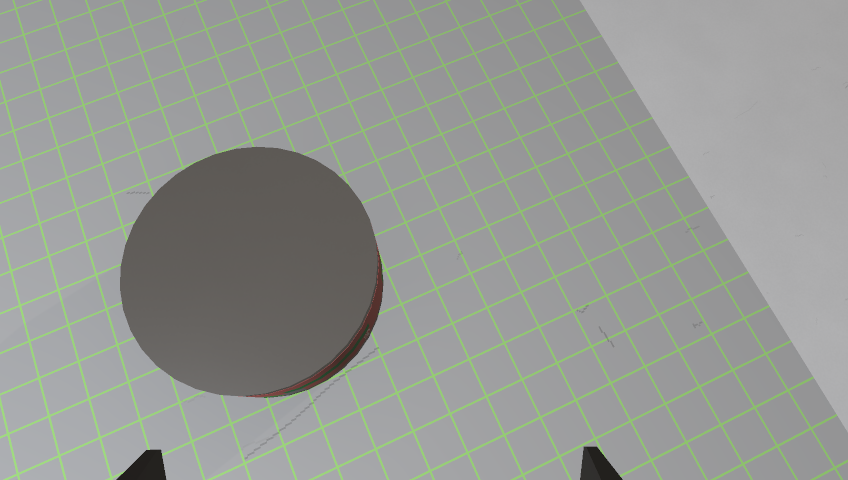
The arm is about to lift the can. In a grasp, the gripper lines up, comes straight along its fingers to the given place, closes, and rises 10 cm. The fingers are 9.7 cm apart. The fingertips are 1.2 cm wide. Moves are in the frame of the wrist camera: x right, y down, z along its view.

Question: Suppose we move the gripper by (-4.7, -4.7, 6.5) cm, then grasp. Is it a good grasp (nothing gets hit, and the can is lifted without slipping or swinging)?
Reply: Yes

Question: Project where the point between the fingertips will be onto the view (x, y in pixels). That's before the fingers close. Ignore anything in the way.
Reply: (253, 255)

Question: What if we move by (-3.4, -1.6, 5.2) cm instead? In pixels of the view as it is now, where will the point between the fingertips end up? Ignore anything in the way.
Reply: (281, 352)

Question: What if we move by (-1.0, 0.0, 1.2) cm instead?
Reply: (339, 446)
